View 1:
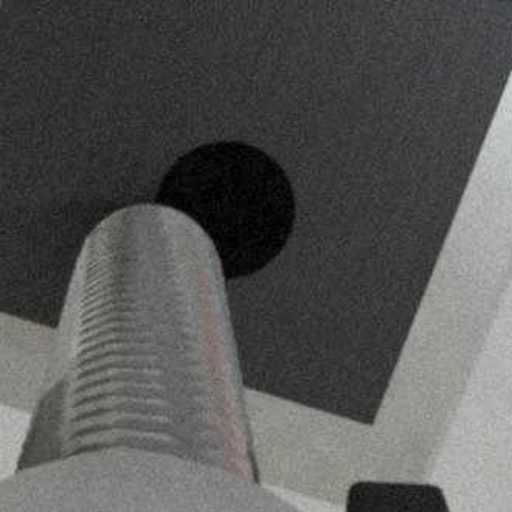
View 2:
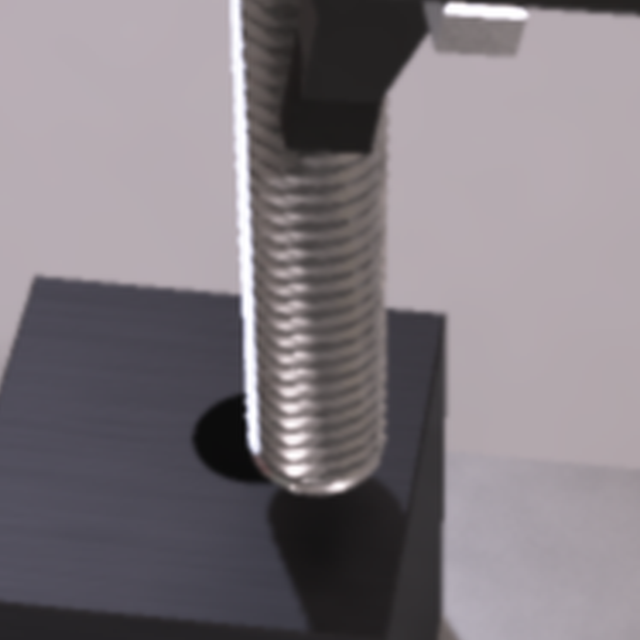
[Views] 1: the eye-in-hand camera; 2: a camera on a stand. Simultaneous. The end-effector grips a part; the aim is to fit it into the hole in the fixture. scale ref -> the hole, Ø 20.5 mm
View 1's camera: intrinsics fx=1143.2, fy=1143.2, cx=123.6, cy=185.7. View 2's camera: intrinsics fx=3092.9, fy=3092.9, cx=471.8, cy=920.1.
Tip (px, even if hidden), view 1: [148, 271]
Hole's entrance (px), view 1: [224, 211]
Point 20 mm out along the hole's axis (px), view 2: [255, 335]
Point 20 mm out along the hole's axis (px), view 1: [244, 244]
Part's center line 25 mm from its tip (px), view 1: [145, 326]
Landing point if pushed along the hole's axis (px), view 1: [145, 258]
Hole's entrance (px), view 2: [260, 437]

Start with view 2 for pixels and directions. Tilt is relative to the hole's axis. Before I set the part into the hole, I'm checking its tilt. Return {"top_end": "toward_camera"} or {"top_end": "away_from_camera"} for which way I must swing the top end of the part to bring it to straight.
{"top_end": "away_from_camera"}

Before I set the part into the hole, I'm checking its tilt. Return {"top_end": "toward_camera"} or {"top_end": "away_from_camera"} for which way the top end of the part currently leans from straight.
{"top_end": "toward_camera"}

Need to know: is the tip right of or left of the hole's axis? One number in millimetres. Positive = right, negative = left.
+8

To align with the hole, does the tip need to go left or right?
Left

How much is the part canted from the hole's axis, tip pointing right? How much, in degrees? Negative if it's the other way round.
-0.5
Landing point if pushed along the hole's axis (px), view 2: [318, 483]

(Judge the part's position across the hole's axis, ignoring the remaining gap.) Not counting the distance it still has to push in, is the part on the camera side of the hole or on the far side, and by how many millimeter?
On the camera side, 10 mm.

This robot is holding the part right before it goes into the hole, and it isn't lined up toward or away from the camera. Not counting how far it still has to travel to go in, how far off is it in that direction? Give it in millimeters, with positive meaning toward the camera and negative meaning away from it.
+10 mm
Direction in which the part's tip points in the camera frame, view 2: [-0.03, 0.56, 0.83]
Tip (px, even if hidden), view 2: [317, 448]
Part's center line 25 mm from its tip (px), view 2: [315, 325]

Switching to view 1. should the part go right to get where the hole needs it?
yes

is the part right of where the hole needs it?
no
